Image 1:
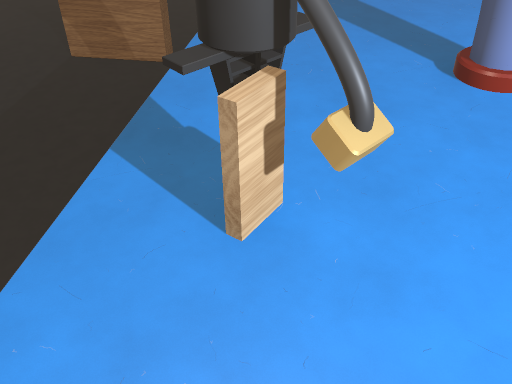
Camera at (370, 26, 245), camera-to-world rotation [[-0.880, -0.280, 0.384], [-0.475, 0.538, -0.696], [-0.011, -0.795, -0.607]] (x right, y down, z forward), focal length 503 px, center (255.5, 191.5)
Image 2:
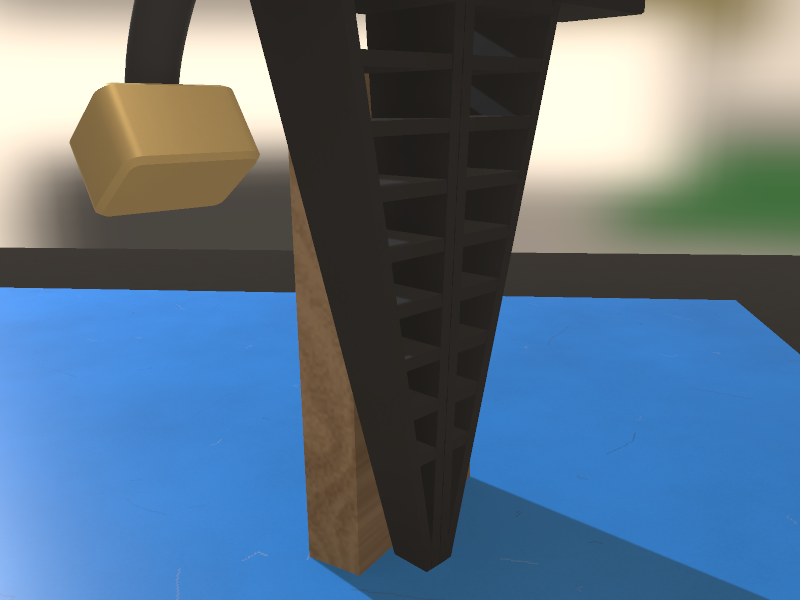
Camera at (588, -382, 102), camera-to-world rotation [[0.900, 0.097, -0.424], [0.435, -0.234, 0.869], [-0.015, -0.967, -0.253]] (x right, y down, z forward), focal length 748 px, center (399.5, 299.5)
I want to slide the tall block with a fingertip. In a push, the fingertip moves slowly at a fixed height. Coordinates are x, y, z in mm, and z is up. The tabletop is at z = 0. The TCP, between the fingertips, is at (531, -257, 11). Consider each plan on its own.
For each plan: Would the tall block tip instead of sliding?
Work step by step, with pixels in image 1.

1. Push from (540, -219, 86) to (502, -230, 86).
Center of mass: (254, 156)
Path: (208, 112) to (267, 118)
The push is 86 mm up, and the edge of the base is 8 mm past the center of mass.
Tipping takes table friction over about 0.1, and most tables have more.
Answer: Yes.

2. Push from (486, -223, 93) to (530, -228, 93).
Center of mass: (254, 156)
Path: (285, 118) to (228, 99)
The push is 93 mm up, and the edge of the base is 7 mm past the center of mass.
Tipping takes table friction over about 0.1, and most tables have more.
Answer: Yes.
